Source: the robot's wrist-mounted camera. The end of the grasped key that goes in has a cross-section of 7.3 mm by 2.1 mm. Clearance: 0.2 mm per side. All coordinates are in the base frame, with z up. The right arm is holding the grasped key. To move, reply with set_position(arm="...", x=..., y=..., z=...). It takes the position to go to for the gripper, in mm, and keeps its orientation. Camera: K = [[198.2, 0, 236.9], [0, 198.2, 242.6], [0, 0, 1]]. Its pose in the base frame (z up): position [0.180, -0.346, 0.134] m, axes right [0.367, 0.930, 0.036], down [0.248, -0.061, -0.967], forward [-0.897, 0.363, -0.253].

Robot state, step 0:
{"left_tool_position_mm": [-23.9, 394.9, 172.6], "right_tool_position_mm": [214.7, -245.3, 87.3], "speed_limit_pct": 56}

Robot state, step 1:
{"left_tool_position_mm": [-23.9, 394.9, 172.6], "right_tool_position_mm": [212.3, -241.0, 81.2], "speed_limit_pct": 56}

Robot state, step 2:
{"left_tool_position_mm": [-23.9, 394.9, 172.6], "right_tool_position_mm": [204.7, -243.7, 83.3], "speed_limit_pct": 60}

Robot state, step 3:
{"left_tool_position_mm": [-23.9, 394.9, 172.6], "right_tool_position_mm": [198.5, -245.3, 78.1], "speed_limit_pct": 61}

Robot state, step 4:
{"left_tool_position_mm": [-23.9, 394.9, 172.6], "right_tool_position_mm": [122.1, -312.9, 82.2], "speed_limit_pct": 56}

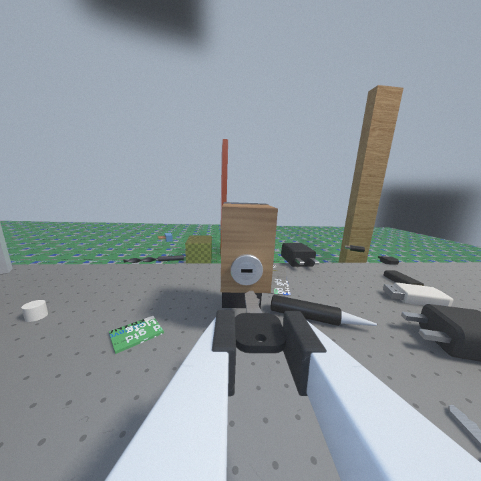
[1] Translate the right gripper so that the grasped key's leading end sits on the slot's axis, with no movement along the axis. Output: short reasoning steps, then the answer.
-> Now at [122.1, -312.9, 82.2]
Move by [0.0, 0.0, -0.1]
x: 122.1 + 0.0 = 122.1
y: -312.9 + 0.0 = -312.9
z: 82.2 - 0.1 = 82.1
Answer: set_position(arm="right", x=122.1, y=-312.9, z=82.1)

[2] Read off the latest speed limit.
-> 56%

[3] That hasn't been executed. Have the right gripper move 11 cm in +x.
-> set_position(arm="right", x=232.1, y=-312.9, z=82.2)
